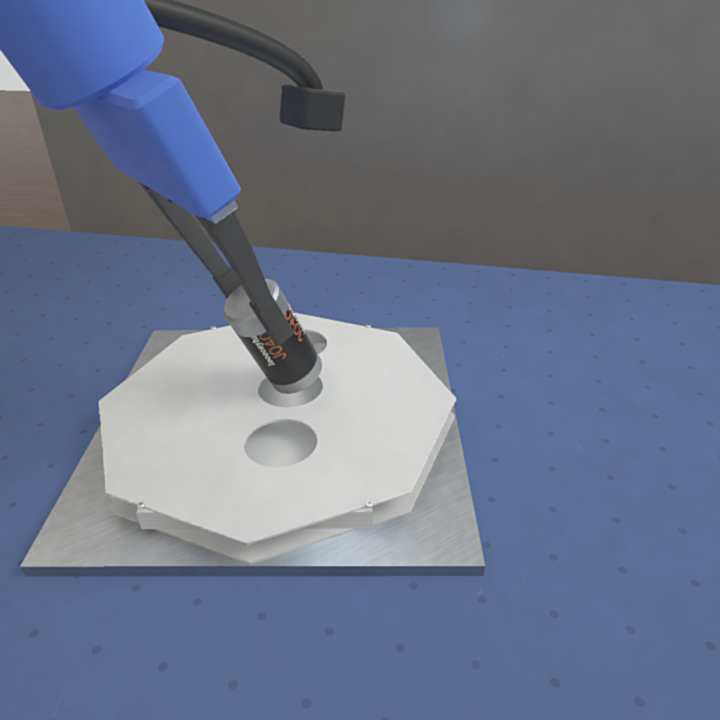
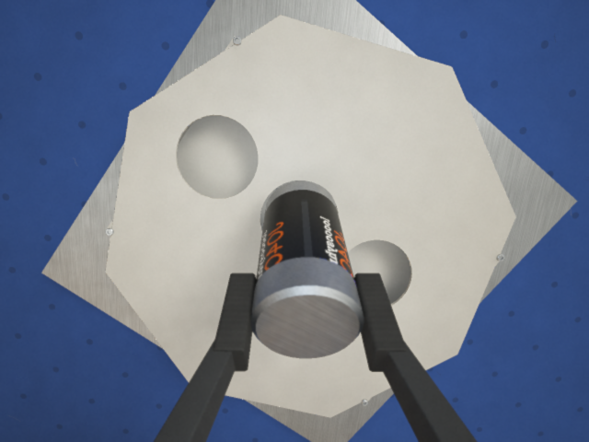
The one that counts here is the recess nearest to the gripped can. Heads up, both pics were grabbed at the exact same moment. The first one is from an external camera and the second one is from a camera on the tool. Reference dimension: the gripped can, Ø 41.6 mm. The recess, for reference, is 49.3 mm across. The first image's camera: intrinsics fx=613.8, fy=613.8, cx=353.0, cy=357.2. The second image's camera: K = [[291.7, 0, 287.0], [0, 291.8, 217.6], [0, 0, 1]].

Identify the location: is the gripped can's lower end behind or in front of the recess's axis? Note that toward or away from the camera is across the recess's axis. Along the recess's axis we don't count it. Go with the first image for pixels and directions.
Behind
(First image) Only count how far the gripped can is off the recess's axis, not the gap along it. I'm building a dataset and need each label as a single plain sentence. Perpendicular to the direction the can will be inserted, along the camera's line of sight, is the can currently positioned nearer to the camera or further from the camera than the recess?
It is positioned further from the camera.
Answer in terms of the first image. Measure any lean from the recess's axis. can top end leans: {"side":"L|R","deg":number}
{"side":"L","deg":20}
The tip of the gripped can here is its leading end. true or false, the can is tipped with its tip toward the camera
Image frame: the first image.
false
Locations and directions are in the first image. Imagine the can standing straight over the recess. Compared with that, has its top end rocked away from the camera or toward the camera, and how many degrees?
Toward the camera, 10 degrees.
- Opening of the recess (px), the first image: (290, 387)
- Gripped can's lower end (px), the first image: (297, 373)
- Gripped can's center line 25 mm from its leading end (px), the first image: (283, 352)
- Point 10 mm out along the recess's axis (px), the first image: (289, 376)
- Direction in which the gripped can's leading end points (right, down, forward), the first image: [0.34, 0.65, 0.68]
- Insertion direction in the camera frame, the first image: [0.02, 0.84, 0.55]
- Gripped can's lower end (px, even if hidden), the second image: (300, 211)
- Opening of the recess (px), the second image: (299, 219)
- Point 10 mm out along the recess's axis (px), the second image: (300, 223)
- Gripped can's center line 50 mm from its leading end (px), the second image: (304, 271)
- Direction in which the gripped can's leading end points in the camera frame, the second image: [0.01, -0.56, 0.83]
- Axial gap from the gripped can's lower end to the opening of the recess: 0.010 m
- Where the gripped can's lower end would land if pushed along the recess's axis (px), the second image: (299, 208)
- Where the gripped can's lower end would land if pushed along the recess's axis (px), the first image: (298, 384)
